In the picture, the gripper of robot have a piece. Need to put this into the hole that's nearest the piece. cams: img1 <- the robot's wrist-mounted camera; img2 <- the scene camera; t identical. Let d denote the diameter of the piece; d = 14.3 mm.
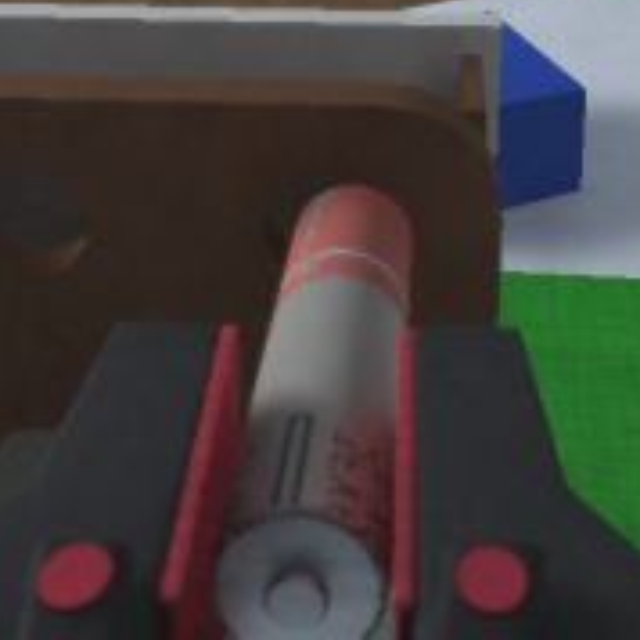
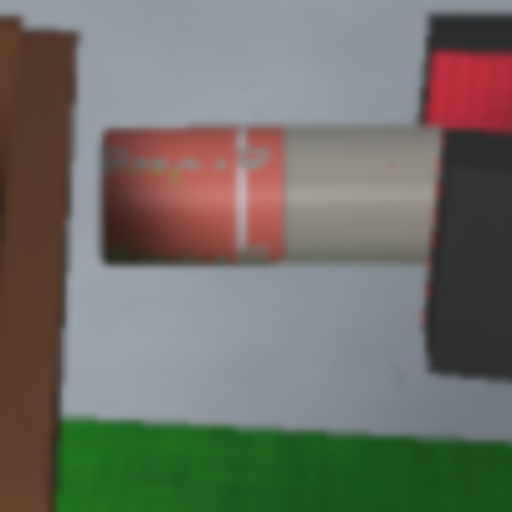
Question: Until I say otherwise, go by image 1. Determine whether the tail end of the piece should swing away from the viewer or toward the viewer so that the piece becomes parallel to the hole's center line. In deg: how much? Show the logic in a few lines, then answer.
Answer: If it were straight, the piece would be seen about 34° from end-on
It's seen about 31° from end-on
Its tail end leans 34 - 31 = 3° toward the viewer, so its tip points away from the viewer
Answer: Away, 3 degrees
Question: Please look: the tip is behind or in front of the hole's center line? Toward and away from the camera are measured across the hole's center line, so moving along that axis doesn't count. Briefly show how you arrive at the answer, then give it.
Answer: Image 1: tip at (354, 238), hole at (323, 231)
Image 2: tip at (102, 196), hole at (68, 225)
Let g be the gap along the axis, d the offset away from image 1's camera, and s the offset to the right in image 1
s ≈ 3.9 mm
In image 1 it looks 0.4 mm out along the axis: 0.56 g + 0.83 d - 0.02 s = 0.4
In image 2 it looks 3.4 mm out along the axis: 1.0 g + 0.01 s = 3.4
Solving: g = 3.4 mm, d = -1.7 mm
Answer: In front
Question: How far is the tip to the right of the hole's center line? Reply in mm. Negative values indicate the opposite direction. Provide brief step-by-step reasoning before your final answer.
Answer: Tip at (354, 238), hole at (323, 231)
Gap along the axis ≈ 3.4 mm
Pushed straight in, it lands at (355, 222)
Its miss has a component of 30.8 px to the right
Scale that way ≈ 7.98 px/mm
Offset = 30.8 / 7.98 = 3.9 mm
Answer: 3.9
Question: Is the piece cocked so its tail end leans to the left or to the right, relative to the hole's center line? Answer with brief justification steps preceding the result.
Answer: Tip at (354, 238)
50 mm back along its center line: (297, 590)
If it were straight, that would be at (314, 624)
The difference has a component of 21.0 px to the left
At about 12.79 px/mm, that's 21.0 / 12.79 = 1.6 mm
Its tail end leans asin(1.6 / 50) = 2° that way, so its tip points to the right
Answer: Left
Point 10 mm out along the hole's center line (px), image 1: (315, 282)
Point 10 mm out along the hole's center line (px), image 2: (164, 229)
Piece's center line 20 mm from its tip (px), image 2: (293, 195)
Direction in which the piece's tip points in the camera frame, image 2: [-1.00, 0.00, -0.04]
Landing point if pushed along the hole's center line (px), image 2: (70, 195)
